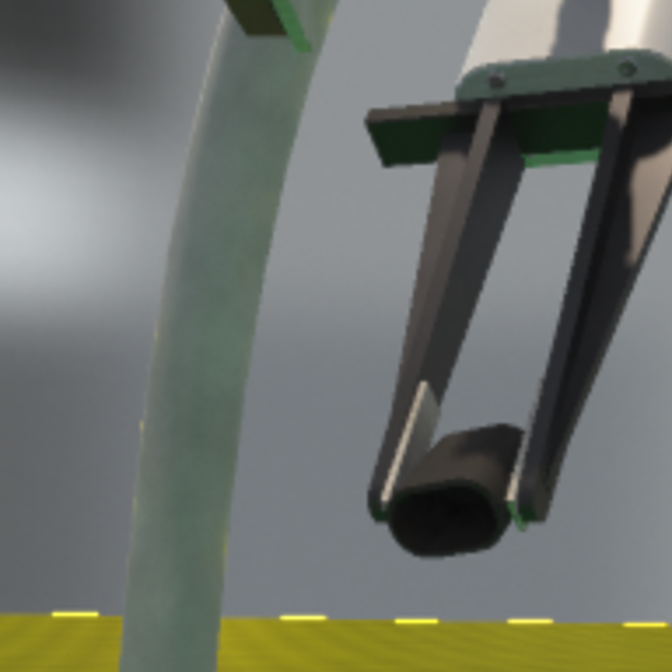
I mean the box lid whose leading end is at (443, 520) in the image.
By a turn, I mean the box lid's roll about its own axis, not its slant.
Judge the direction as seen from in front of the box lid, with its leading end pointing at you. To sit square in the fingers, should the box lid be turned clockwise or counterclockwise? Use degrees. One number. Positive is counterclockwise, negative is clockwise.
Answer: -10

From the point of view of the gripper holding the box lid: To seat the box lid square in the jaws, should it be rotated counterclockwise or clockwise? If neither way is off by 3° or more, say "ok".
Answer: counterclockwise

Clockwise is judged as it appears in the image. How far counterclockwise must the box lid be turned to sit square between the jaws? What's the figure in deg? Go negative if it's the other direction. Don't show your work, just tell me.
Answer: -10
